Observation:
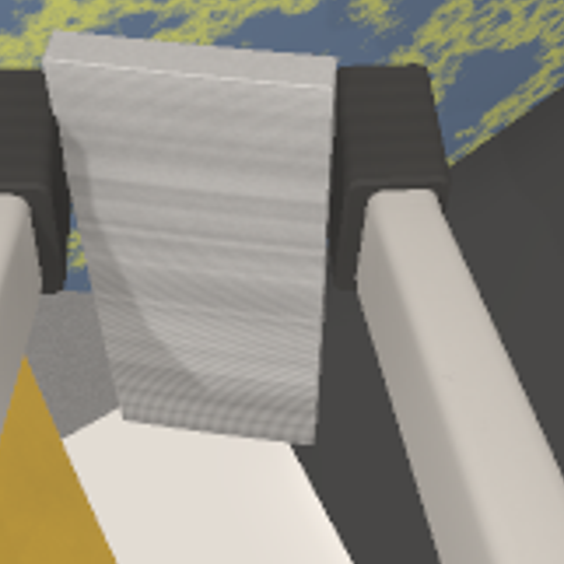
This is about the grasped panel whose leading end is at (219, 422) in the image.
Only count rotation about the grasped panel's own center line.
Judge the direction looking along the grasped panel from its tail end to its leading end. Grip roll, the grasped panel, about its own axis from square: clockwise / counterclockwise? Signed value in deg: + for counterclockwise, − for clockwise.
-11
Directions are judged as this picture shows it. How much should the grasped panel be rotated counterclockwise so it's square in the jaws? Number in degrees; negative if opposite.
11
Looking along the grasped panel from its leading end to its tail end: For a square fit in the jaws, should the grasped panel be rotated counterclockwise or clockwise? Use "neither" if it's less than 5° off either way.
clockwise
